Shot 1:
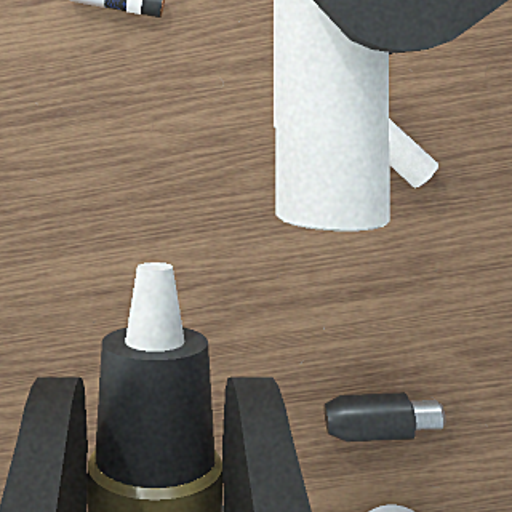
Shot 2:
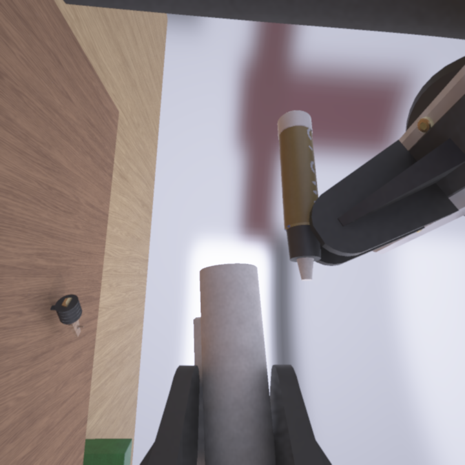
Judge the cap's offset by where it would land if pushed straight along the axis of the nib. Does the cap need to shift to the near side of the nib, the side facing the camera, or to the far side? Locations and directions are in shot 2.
far
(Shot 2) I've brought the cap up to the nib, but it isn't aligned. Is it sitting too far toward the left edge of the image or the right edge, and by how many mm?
The left edge, 22.0 mm
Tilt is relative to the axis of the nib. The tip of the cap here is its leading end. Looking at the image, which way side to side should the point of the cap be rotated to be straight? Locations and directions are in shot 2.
Right
